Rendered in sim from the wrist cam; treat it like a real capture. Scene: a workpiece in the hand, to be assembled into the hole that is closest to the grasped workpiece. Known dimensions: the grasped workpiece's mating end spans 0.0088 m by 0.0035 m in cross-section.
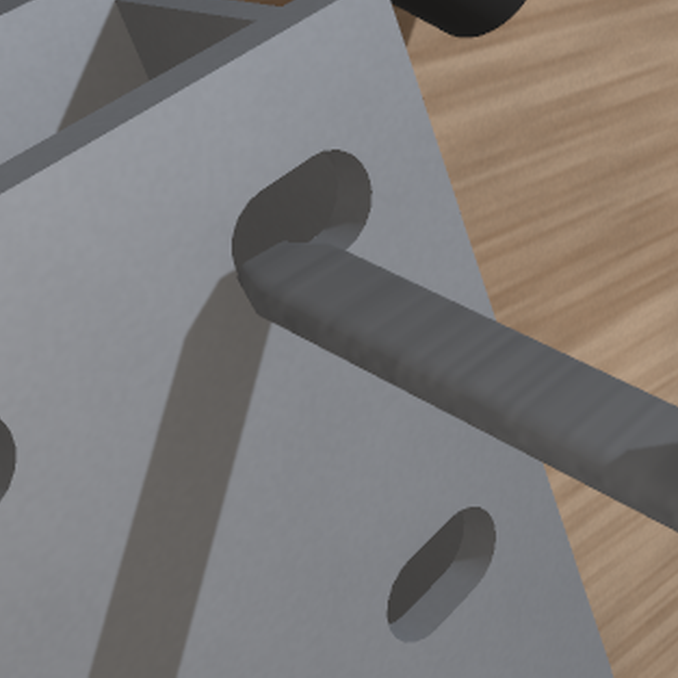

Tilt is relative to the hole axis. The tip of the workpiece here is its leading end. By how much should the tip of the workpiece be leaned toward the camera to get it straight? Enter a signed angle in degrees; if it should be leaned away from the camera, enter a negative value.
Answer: -7°
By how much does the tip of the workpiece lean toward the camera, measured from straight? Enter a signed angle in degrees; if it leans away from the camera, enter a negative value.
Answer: 7°
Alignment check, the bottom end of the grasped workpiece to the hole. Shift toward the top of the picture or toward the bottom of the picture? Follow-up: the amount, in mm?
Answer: up, 4 mm
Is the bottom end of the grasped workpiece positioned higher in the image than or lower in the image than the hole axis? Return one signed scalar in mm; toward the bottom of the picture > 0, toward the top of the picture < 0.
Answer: 4
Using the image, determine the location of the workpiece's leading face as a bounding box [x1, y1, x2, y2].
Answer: [237, 242, 289, 284]
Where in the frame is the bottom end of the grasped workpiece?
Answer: [264, 263]
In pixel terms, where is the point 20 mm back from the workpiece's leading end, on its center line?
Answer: [445, 352]
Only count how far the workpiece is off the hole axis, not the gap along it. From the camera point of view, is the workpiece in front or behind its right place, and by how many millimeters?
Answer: In front, 4 mm
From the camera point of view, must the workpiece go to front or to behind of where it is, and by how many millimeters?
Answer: To behind, 4 mm
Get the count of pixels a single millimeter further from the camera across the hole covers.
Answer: 9.3
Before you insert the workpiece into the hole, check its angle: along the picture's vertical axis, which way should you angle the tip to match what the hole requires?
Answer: Down
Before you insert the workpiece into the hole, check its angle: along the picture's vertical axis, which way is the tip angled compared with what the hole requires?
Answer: Up
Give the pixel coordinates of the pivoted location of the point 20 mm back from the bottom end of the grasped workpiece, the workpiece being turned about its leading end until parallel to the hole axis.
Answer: [437, 313]
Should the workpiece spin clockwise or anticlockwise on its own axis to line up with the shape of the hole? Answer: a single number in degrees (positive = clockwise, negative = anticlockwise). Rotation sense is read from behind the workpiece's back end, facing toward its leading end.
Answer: -7
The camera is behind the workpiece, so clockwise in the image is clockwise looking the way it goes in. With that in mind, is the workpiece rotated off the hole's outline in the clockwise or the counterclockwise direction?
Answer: It's rotated off in the clockwise direction.
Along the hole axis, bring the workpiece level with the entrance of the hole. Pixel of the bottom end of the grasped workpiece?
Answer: [250, 259]
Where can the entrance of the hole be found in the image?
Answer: [305, 220]
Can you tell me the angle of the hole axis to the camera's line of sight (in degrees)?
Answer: 41°
